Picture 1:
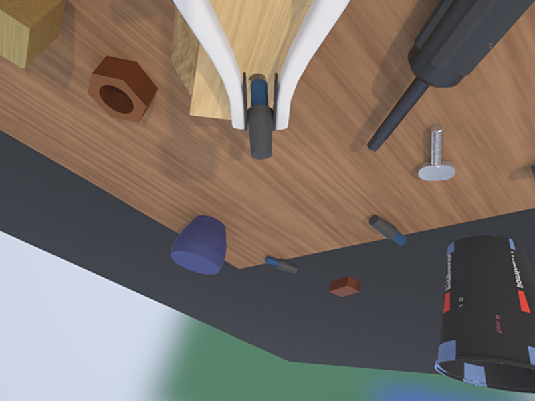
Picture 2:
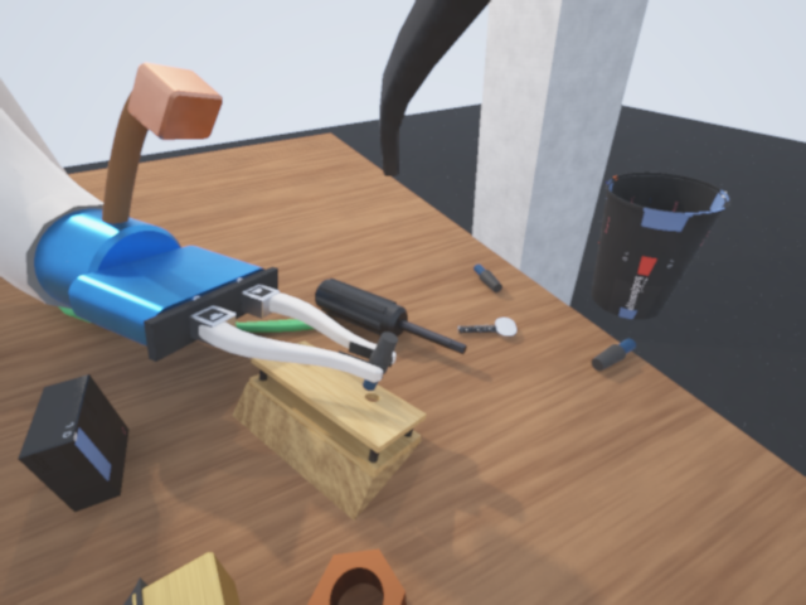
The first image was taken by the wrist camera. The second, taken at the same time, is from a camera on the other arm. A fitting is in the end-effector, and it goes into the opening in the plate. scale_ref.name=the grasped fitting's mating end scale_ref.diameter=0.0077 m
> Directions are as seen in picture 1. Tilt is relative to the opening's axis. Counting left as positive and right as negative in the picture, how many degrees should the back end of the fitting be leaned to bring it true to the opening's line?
-5°
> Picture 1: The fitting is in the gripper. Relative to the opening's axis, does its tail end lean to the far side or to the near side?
Far side
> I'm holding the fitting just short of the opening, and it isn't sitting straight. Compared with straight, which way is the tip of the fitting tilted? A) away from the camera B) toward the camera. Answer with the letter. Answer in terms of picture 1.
B
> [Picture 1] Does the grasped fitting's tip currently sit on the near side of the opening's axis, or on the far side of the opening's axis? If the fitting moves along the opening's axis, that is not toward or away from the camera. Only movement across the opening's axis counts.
Near side
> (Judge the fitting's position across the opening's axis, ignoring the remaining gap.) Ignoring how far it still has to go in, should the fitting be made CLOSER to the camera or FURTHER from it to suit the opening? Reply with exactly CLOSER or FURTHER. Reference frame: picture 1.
FURTHER
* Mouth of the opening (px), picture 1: (257,80)
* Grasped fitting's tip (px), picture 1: (258,83)
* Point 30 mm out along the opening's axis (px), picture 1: (264,131)
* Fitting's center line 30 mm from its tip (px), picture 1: (261,145)
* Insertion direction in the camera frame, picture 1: [-0.11, -0.88, 0.46]
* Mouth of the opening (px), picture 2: (372,397)
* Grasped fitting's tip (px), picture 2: (368,386)
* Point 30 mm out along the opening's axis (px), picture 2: (381,349)
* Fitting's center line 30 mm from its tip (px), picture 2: (386,344)
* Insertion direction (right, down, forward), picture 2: [-0.19, 0.92, 0.33]
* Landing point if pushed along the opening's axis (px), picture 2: (367,395)
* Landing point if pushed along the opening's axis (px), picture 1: (257,74)
